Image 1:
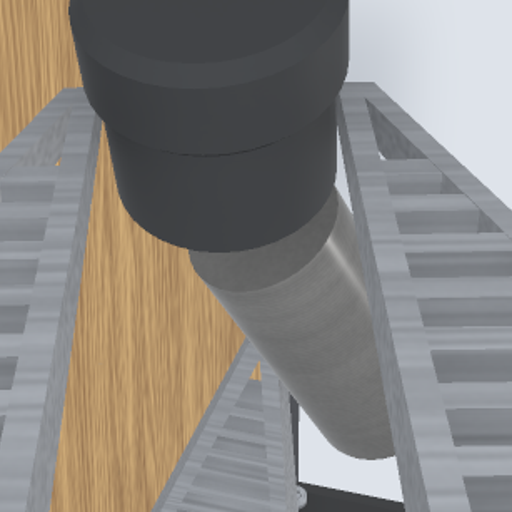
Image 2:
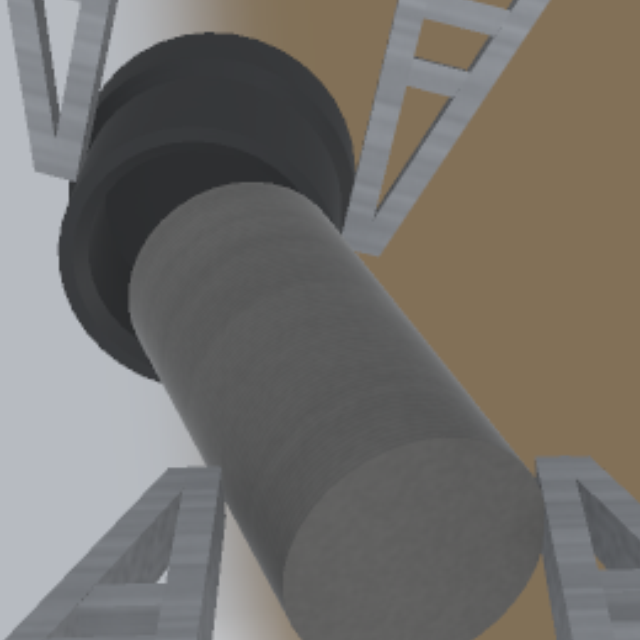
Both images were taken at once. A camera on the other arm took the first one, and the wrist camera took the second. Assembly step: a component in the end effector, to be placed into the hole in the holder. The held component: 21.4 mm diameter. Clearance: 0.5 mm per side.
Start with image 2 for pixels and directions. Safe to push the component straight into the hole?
Not yet. Tilt the component's back end 21 degrees left, pivoting on its tip. Move the component 4.1 mm left and 2.0 mm away from the camera. Then push it straight in.
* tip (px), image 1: [261, 222]
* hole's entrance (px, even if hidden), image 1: [225, 166]
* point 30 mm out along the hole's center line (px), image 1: [240, 310]
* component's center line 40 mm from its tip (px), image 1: [368, 378]
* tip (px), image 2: [238, 286]
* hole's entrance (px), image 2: [199, 264]
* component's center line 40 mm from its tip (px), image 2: [393, 521]
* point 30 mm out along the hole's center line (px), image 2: [173, 401]
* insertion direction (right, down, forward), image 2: [-0.01, -0.51, 0.86]
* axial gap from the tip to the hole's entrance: 8.5 mm
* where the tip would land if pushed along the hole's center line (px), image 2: [243, 252]
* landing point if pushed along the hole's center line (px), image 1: [257, 177]
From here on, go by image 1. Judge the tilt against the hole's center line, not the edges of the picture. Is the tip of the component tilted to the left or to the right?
The tip is tilted to the left.
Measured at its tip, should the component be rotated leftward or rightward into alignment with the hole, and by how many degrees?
Rightward, 21°
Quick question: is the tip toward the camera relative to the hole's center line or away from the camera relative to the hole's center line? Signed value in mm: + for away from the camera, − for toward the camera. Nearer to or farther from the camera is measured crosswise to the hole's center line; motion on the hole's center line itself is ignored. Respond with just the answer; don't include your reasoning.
-2.3
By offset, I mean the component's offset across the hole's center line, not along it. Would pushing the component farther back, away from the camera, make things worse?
No
